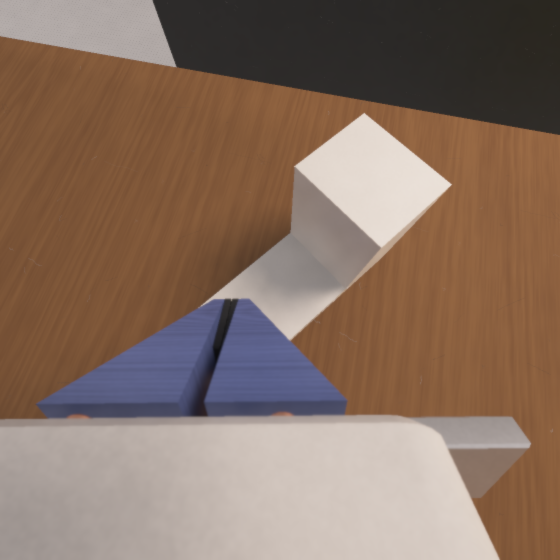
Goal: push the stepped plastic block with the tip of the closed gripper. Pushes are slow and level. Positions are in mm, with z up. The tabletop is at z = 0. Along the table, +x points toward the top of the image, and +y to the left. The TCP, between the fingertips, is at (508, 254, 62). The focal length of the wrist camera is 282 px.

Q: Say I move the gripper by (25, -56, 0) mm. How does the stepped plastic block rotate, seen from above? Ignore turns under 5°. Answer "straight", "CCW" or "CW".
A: CCW

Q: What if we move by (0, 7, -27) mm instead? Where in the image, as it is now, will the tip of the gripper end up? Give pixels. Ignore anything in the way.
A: (227, 321)

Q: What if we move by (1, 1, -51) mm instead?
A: (248, 325)
